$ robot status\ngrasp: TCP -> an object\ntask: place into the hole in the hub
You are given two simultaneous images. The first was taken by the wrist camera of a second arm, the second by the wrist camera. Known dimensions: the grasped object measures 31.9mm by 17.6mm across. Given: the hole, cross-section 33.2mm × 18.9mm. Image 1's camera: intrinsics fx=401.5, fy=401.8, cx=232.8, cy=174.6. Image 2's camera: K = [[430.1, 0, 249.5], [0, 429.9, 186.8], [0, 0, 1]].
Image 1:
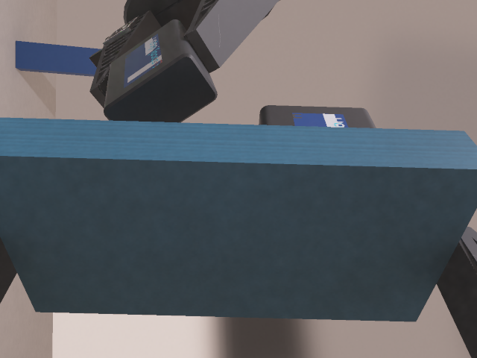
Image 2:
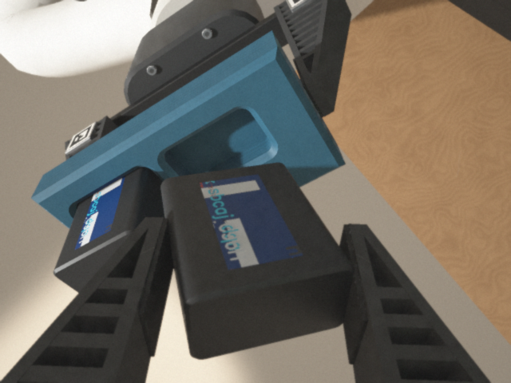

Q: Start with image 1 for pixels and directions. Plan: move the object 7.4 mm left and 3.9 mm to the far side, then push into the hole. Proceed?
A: Not yet. That move goes the wrong way. Tilt the object's back end 11° right and 6° to the near side, pivoting on its leading end. Turn it 32° counterclockwise, as seen from its back end. Move the object 7.4 mm right and 3.9 mm to the far side. Then push it straight in.
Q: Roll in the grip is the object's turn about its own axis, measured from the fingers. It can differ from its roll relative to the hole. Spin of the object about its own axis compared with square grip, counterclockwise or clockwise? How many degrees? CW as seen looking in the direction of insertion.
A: 1° counterclockwise
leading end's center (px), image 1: x=161, y=104
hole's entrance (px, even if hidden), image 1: x=167, y=188
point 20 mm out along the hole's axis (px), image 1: x=177, y=143
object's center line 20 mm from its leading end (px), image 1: x=158, y=79
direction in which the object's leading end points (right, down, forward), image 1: [0.20, 0.56, -0.80]
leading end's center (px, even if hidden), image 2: x=225, y=197
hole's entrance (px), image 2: x=217, y=154
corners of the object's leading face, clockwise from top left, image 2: x=162, y=179, x=282, y=162, x=280, y=212, x=169, y=231
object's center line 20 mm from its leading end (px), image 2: x=245, y=247
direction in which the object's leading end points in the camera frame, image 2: [-0.27, -0.54, 0.80]
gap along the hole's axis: 32.4 mm
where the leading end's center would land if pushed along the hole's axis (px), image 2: x=223, y=133
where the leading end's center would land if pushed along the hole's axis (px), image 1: x=140, y=168
